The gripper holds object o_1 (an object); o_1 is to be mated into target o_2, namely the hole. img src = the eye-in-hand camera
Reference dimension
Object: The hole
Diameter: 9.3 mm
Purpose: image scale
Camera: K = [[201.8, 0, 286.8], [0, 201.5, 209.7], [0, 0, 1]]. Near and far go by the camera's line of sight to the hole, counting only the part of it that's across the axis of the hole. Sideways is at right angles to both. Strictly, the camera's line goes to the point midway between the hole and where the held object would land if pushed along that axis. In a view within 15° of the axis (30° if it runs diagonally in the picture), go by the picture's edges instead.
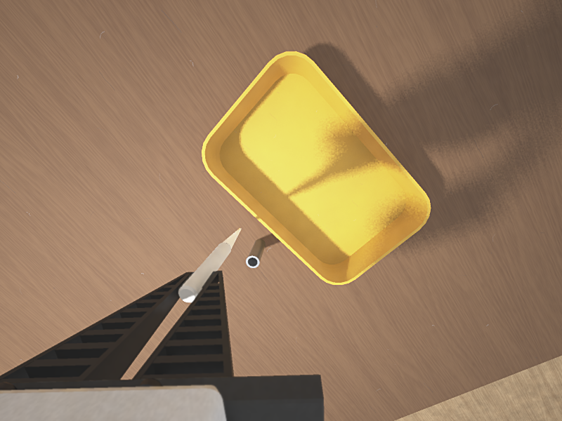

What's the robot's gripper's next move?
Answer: Tilt the object's rear end 2° toward the viewer, pivoting on its leading end. Shift the object 2.4 cm to the right and 2.7 cm away from the viewer. Then guide it straight in.
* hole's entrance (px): [252, 262]
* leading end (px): [240, 228]
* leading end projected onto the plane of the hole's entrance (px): [242, 226]
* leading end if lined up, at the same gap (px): [251, 265]
